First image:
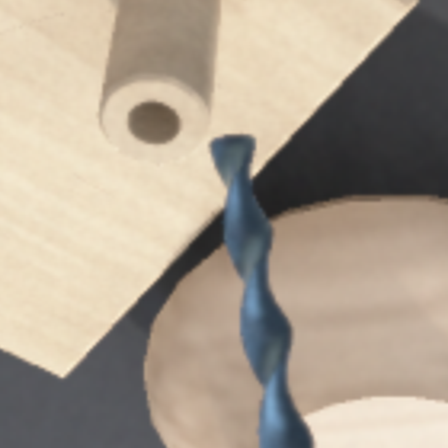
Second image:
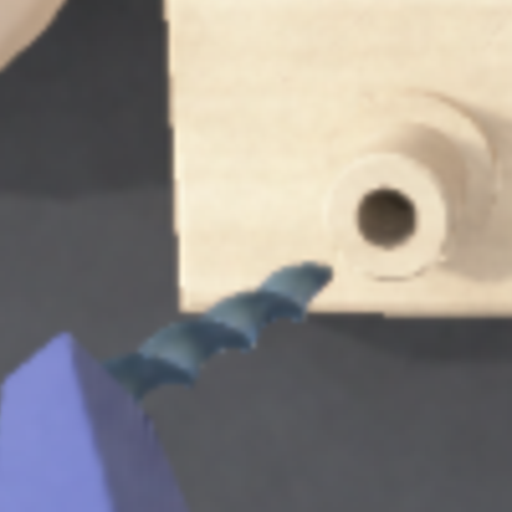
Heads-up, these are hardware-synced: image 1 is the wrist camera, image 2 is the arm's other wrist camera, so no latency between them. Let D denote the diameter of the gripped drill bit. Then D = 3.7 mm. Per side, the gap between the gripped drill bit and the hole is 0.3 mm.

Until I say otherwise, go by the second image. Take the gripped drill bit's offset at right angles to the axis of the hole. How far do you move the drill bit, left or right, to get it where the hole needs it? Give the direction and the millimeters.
5 mm right

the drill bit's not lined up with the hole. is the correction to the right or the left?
to the right

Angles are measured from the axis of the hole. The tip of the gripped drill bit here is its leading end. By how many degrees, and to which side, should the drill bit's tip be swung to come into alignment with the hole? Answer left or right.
13 degrees, left

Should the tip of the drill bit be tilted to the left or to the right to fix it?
The tip should be tilted to the left.

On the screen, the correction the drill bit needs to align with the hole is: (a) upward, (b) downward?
(a) upward
